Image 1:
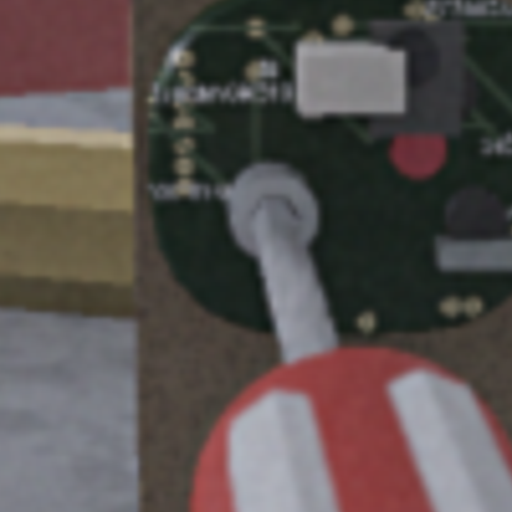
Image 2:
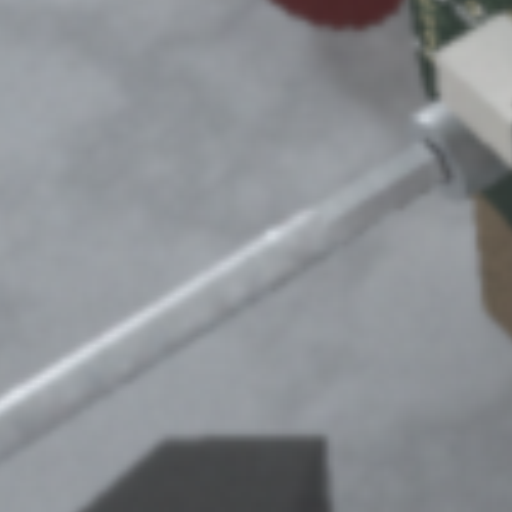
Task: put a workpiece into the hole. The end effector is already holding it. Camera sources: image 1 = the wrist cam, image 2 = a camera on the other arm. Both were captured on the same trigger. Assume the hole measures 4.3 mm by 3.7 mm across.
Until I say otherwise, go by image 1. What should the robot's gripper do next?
It's lined up and straight, so guide it straight in.
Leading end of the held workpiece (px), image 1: [273, 218]
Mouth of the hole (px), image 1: [274, 217]
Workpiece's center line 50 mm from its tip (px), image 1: [321, 387]
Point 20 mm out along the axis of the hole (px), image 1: [291, 275]
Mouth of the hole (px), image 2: [435, 160]
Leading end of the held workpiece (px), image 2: [432, 160]
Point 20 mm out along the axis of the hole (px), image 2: [205, 305]
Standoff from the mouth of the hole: 0.2 mm
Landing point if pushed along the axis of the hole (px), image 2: [434, 159]
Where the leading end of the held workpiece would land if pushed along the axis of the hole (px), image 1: [273, 218]
